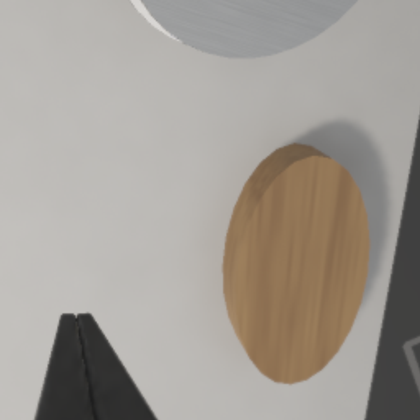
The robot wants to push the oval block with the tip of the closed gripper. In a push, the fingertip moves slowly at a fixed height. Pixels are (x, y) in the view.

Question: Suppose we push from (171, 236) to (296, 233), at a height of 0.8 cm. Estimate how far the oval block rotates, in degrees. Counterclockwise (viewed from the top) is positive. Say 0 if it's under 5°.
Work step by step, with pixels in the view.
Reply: In the view, it goes mostly right.
The center of mass is at (292, 269).
The push's line passes above the center of mass.
Pushing right, above the center of mass, turns it clockwise.
Answer: -23
